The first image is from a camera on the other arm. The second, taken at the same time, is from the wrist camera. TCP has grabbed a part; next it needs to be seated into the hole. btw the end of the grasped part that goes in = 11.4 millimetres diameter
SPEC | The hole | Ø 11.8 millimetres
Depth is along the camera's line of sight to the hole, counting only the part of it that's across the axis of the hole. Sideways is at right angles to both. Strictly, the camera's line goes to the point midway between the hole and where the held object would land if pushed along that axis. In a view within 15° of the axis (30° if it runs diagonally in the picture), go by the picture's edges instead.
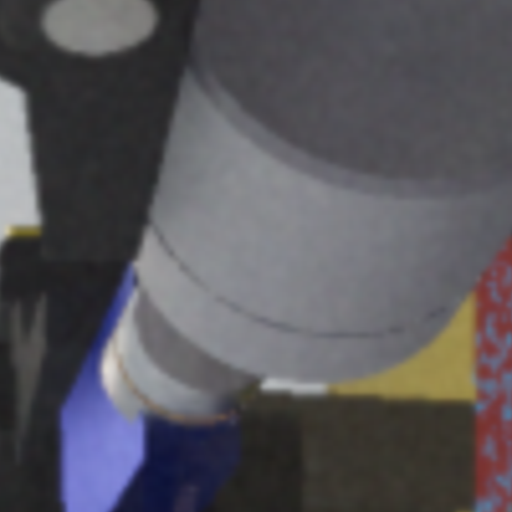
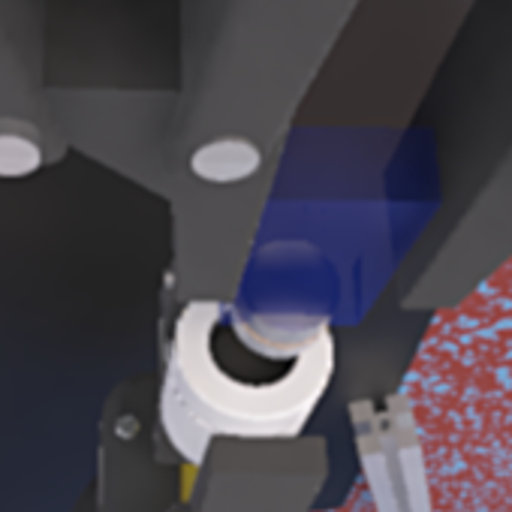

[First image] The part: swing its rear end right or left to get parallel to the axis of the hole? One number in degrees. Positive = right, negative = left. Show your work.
Leading end at [207, 322]
30 mm back along its center line: [118, 469]
If it were straight, that would be at [157, 461]
The difference has a component of 33.0 px left
At about 11.38 px/mm, that's 33.0 / 11.38 = 2.9 mm
Its rear end leans asin(2.9 / 30) = 6° that way, so its leading end points right
So: 6
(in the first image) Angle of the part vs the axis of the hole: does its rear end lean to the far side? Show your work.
Leading end at [207, 322]
30 mm back along its center line: [118, 469]
If it were straight, that would be at [157, 461]
The difference has a component of 23.4 px to the near side
At about 10.58 px/mm, that's 23.4 / 10.58 = 2.2 mm
Its rear end leans asin(2.2 / 30) = 4° that way, so its leading end points to the far side
So: no
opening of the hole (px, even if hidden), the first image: [298, 224]
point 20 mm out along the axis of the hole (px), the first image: [244, 350]
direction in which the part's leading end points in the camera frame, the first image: [0.12, -0.44, -0.89]
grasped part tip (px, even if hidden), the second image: [277, 314]
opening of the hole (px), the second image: [253, 345]
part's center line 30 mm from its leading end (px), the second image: [330, 197]
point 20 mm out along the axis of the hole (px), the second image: [281, 272]
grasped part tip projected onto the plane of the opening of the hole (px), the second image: [256, 367]
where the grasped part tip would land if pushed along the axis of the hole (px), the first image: [243, 222]
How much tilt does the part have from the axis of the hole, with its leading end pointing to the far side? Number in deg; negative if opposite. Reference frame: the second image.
7
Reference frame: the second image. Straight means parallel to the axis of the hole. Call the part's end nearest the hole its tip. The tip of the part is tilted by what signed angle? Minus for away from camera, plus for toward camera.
-7°
